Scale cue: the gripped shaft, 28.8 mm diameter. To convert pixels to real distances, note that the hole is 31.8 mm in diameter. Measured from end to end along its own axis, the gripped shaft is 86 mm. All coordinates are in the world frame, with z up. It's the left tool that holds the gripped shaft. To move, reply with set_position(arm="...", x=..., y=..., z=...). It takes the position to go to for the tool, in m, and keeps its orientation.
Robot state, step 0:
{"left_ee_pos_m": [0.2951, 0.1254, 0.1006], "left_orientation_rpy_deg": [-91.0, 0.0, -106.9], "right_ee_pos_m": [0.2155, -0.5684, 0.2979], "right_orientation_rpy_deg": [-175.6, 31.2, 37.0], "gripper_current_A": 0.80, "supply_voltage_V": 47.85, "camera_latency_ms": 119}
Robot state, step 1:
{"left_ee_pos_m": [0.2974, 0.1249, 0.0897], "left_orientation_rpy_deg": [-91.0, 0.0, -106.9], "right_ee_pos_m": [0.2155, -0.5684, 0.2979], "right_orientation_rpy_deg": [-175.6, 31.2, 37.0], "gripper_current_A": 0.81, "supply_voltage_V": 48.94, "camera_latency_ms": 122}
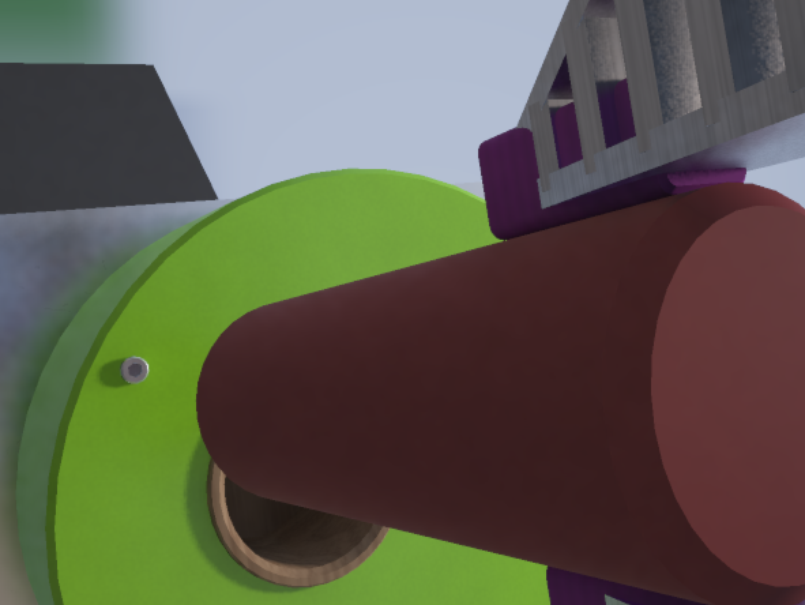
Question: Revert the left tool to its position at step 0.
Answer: set_position(arm="left", x=0.2951, y=0.1254, z=0.1006)
